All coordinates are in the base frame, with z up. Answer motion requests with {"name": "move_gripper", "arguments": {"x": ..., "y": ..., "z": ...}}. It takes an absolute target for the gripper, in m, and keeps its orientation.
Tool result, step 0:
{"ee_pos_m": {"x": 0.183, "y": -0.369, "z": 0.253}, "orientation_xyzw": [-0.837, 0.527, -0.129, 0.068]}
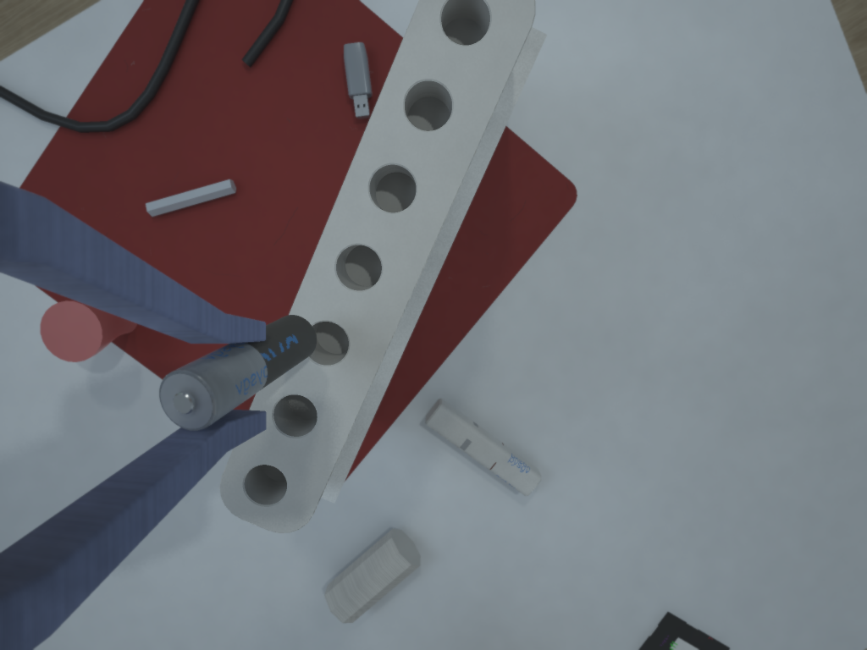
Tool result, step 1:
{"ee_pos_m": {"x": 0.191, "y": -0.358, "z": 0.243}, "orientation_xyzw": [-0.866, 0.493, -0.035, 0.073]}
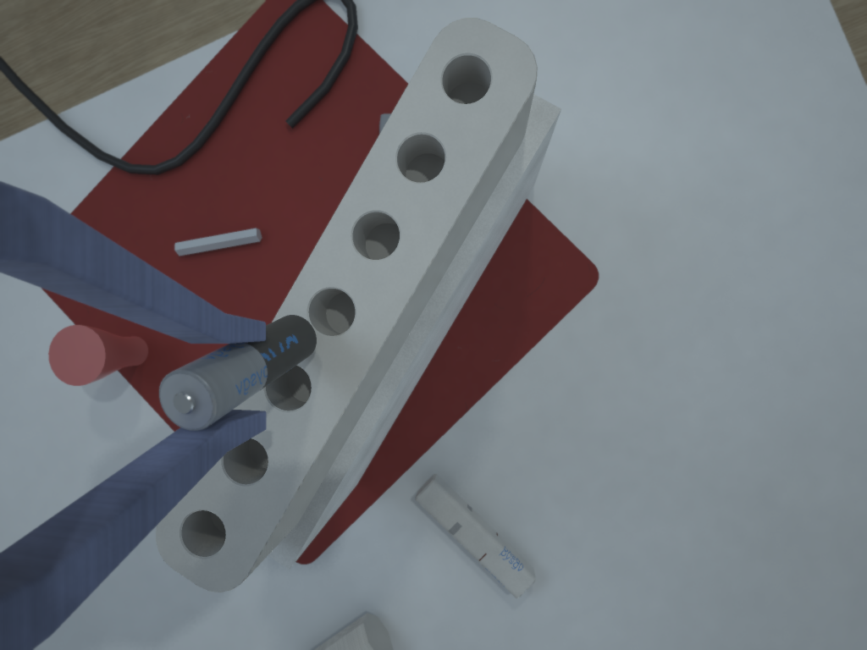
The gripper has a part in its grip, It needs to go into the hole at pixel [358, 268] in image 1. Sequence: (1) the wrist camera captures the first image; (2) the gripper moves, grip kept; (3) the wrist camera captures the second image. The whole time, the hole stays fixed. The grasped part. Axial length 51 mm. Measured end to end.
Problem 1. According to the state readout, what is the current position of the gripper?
{"x": 0.191, "y": -0.358, "z": 0.243}
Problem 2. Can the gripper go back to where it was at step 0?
{"name": "move_gripper", "arguments": {"x": 0.183, "y": -0.369, "z": 0.253}}
